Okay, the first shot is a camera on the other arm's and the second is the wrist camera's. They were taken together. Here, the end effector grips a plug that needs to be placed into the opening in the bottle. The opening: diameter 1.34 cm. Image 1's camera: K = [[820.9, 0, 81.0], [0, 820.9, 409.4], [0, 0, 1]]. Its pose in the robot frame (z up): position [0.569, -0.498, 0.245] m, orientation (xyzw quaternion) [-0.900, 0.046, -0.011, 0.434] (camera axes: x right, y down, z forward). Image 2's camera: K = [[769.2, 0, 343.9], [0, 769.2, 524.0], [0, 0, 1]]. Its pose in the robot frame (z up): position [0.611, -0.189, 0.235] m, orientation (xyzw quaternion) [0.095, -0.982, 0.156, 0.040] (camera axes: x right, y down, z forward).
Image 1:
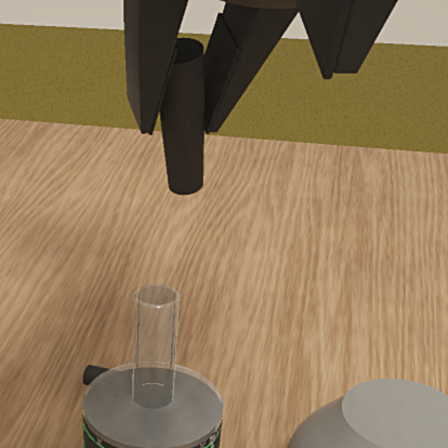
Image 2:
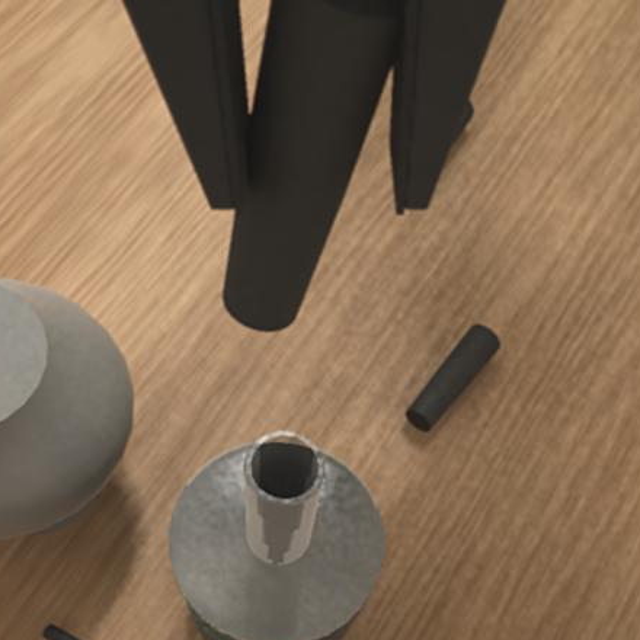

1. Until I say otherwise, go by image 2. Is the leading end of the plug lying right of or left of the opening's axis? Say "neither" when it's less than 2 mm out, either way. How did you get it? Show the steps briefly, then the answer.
Tip at (260, 301), opening at (284, 466)
Gap along the axis ≈ 44.2 mm
Pushed straight in, it lands at (259, 429)
Its miss has a component of 26.9 px left
Scale that way ≈ 5.07 px/mm
Offset = 26.9 / 5.07 = 5.3 mm
Answer: left
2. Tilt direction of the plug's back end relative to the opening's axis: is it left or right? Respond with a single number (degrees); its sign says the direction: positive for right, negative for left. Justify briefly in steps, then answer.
Tip at (260, 301)
30 mm back along its center line: (311, 113)
If it were straight, that would be at (262, 142)
The difference has a component of 48.1 px right
At about 9.14 px/mm, that's 48.1 / 9.14 = 5.3 mm
Its back end leans asin(5.3 / 30) = 10° that way, so its tip points left
Answer: 10
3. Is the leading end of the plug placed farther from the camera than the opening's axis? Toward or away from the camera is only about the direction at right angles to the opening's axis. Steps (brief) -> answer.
Image 2: tip at (260, 301), opening at (284, 466)
Image 1: tip at (185, 184), opening at (157, 294)
Let g be the gap along the axis, d the offset away from image 2's camera, and s the offset to the right in image 2
s ≈ -5.3 mm
In image 2 it looks 23.4 mm out along the axis: 0.37 g + 0.93 d + 0.04 s = 23.4
In image 1 it looks 35.3 mm out along the axis: 0.86 g - 0.48 d - 0.17 s = 35.3
Solving: g = 44.3 mm, d = 7.8 mm
Answer: yes
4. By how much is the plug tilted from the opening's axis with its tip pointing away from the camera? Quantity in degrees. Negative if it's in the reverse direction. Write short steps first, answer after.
If it were straight, the plug would be seen about 33° from end-on
It's seen about 45° from end-on
Its back end leans 45 - 33 = 12° farther from the camera, so its tip points closer to the camera
Answer: -12
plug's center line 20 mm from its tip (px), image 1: (182, 129)
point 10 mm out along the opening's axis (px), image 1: (158, 270)
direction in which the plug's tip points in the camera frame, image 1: [0.14, 0.61, 0.78]
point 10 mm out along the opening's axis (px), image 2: (286, 446)
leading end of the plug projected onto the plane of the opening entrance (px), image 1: (178, 303)
